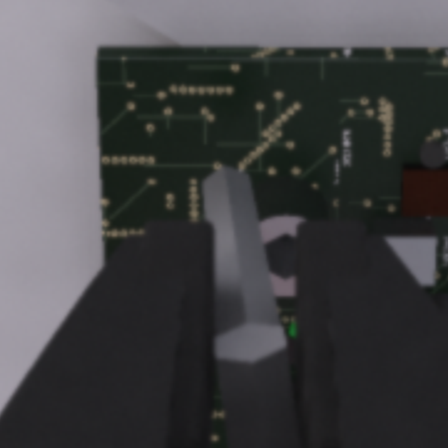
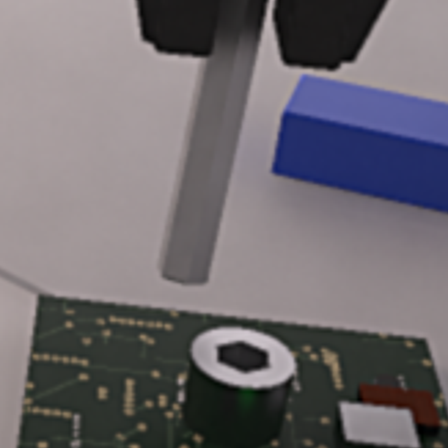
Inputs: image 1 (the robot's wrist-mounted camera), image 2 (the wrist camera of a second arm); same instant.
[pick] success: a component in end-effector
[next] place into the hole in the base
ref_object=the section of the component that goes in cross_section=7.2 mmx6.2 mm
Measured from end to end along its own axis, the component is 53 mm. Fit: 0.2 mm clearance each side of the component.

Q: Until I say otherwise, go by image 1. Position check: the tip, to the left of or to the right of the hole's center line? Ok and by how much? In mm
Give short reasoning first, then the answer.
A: Tip at [227, 190], hole at [285, 256]
Gap along the axis ≈ 3.1 mm
Pushed straight in, it lands at [227, 177]
Its miss has a component of 57.9 px to the left
Scale that way ≈ 7.32 px/mm
Offset = 57.9 / 7.32 = 7.9 mm
Answer: Left, 7.9 mm

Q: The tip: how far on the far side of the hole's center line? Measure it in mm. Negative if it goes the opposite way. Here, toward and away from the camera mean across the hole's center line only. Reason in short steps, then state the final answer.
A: Image 1: tip at [227, 190], hole at [285, 256]
Image 2: tip at [181, 277], hole at [243, 356]
Let g be the gap along the axis, d the offset away from image 1's camera, and s the offset to the right in image 1
s ≈ -7.9 mm
In image 1 it looks -8.4 mm out along the axis: 0.59 g + 0.8 d + 0.03 s = -8.4
In image 2 it looks 8.6 mm out along the axis: 0.84 g - 0.54 d + 0.08 s = 8.6
Solving: g = 3.0 mm, d = -12.4 mm
Answer: -12.4

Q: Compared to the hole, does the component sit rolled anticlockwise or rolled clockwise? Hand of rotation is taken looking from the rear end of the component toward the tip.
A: Anticlockwise

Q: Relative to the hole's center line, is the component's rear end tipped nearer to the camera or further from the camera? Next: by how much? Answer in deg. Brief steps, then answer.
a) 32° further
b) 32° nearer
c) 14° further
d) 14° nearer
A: If it were straight, the component would be seen about 33° from end-on
It's seen about 19° from end-on
Its rear end leans 33 - 19 = 14° nearer to the camera, so its tip points further from the camera
Answer: d

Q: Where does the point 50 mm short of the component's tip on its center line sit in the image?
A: [255, 383]

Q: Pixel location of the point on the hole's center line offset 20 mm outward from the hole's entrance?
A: [290, 361]

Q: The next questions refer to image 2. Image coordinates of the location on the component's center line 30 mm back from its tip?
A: [229, 54]

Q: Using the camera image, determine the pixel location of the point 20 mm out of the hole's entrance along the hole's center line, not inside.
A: [269, 217]

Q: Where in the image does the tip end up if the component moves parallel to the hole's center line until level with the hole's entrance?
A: [178, 297]

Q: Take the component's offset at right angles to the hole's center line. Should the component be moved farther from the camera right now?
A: No

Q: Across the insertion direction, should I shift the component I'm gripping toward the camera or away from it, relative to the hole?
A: I should shift it toward the camera.
